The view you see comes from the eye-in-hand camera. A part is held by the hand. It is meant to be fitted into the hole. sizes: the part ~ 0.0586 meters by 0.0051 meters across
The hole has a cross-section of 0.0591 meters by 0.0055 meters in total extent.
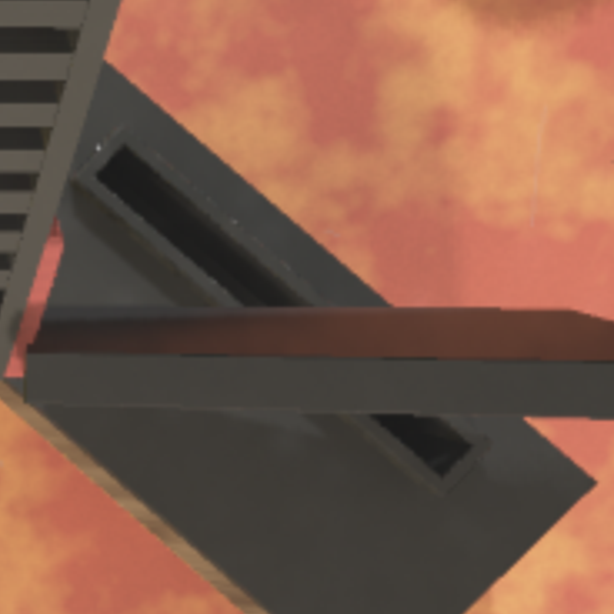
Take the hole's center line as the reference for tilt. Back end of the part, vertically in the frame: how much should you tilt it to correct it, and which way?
6°, up
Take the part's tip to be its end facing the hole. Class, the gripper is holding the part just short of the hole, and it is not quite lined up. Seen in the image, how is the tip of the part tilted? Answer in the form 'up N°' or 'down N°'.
up 6°
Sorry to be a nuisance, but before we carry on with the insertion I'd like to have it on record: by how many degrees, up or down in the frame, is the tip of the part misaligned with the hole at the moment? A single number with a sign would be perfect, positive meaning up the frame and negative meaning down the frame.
+6°
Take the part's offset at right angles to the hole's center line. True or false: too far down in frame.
True
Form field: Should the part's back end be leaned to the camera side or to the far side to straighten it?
The back end should be leaned 11° to the far side.
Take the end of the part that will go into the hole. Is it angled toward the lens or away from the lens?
Away from the lens
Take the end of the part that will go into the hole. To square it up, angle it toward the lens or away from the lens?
Toward the lens
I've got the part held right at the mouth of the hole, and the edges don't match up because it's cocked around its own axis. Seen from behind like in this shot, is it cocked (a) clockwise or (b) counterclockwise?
b
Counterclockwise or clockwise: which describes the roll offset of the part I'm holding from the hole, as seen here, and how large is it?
Counterclockwise, 42°.
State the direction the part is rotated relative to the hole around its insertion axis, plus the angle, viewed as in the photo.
counterclockwise, 42°
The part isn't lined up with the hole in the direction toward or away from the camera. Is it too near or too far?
Too near
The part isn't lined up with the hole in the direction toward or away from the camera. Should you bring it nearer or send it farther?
Farther
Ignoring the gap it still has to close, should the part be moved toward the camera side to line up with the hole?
No
